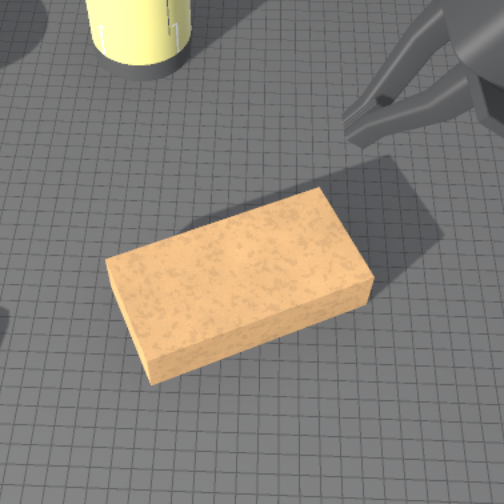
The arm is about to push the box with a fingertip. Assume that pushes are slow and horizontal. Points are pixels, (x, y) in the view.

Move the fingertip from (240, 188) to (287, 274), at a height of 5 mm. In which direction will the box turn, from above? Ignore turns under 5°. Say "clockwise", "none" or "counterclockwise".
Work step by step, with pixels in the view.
In the view, it goes mostly down.
The center of mass is at (238, 282). Projected to the push's height, it's at (238, 291).
The push's line passes right of the center of mass.
Pushing down, right of the center of mass, turns it clockwise.
Answer: clockwise
